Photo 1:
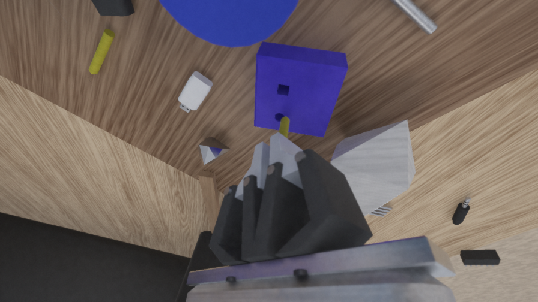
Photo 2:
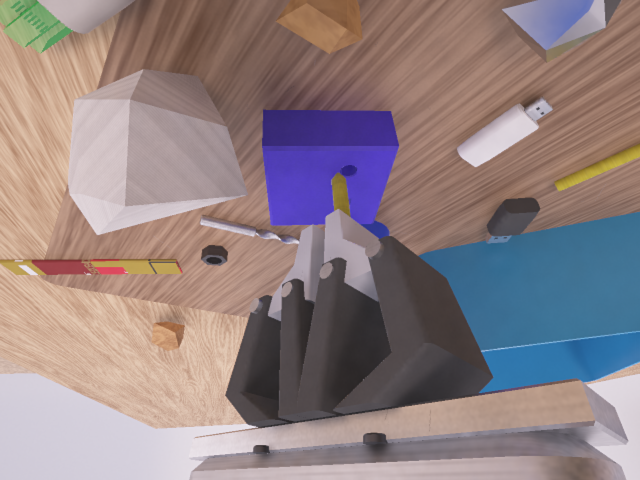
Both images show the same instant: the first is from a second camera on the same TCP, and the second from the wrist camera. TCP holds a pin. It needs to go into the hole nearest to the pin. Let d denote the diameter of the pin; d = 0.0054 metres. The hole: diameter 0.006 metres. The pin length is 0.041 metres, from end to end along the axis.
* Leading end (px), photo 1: (285, 117)
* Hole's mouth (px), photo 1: (279, 117)
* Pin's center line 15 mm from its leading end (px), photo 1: (283, 133)
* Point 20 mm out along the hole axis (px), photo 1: (275, 139)
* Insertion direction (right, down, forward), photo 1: [0.15, -0.72, 0.68]
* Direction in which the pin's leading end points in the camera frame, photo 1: [0.15, -0.72, 0.68]
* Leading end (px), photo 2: (338, 173)
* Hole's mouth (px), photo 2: (348, 171)
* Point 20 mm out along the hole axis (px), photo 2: (354, 216)
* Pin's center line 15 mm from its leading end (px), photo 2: (341, 206)
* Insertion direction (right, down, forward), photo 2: [-0.06, -0.86, 0.51]
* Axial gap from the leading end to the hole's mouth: 0.1 mm
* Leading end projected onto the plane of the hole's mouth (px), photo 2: (337, 173)
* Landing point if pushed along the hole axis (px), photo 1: (285, 117)
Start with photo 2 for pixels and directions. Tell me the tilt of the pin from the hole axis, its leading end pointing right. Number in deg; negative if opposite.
0
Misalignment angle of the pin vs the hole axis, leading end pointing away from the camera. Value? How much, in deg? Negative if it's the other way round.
0
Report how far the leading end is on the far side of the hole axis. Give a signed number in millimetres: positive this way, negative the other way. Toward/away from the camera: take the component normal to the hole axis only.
+0.4
